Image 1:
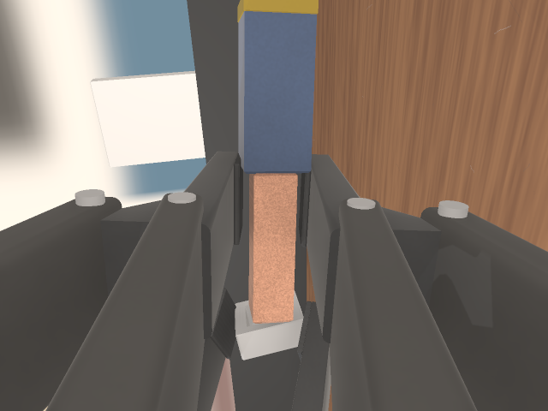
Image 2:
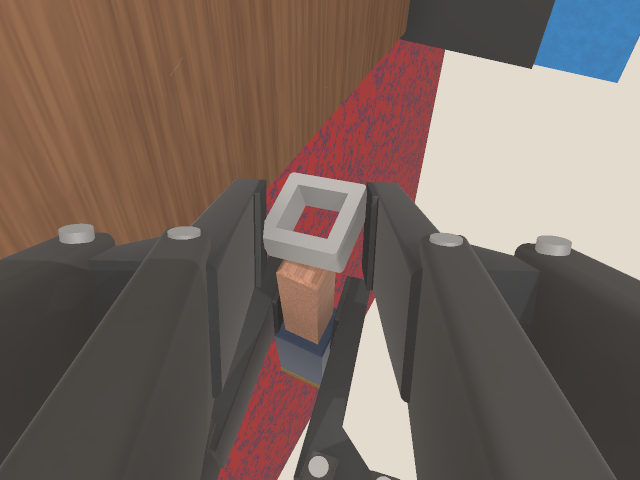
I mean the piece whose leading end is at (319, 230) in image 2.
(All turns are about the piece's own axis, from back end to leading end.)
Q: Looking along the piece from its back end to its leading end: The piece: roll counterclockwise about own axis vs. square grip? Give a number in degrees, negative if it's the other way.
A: -22
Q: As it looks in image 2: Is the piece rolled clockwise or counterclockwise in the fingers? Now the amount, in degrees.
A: Clockwise, 22°
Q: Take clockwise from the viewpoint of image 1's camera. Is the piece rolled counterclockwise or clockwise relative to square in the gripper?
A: Counterclockwise
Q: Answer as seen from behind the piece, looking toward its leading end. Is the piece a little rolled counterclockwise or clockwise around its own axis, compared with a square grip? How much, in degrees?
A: Clockwise, 22°
